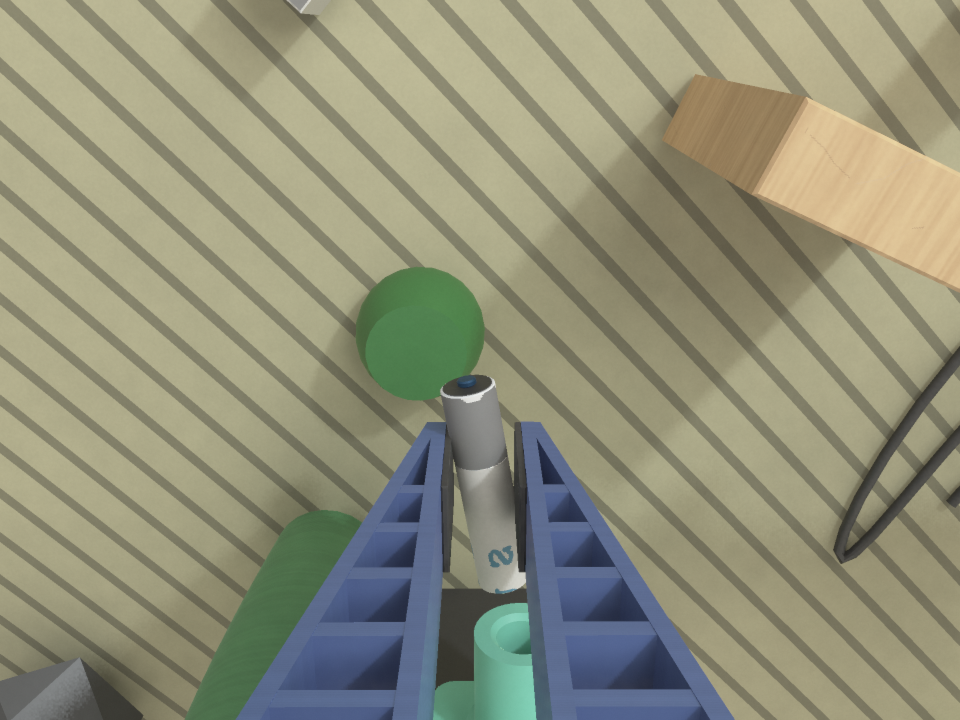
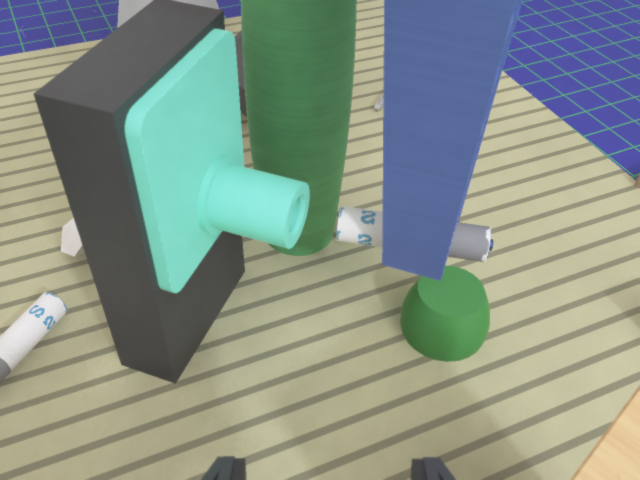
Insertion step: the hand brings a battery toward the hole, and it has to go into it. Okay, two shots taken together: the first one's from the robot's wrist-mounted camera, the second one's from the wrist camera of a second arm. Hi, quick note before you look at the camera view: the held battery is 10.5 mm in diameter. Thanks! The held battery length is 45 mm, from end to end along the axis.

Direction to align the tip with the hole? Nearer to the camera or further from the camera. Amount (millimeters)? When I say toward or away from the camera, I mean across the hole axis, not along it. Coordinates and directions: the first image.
Nearer, 2.2 mm

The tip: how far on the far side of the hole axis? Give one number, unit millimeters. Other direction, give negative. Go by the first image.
2.2

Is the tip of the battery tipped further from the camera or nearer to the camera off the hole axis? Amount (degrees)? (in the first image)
Further, 1°

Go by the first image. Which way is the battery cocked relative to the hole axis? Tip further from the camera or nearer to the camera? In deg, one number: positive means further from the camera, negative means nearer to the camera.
1

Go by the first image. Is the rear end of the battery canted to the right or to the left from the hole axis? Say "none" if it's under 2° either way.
Left

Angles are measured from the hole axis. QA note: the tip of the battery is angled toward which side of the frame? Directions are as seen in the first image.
Right

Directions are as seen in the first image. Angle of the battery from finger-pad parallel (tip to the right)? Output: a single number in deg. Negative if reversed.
9
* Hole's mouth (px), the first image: [522, 632]
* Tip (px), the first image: [503, 579]
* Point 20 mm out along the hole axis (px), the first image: [523, 550]
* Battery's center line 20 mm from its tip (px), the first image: [488, 495]
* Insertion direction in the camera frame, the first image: [0.00, 0.93, 0.36]
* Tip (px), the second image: [338, 223]
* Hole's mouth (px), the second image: [297, 215]
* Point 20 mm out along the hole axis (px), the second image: [361, 232]
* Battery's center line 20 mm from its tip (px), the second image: [405, 232]
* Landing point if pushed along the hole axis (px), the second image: [302, 213]
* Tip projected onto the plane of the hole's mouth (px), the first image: [503, 625]
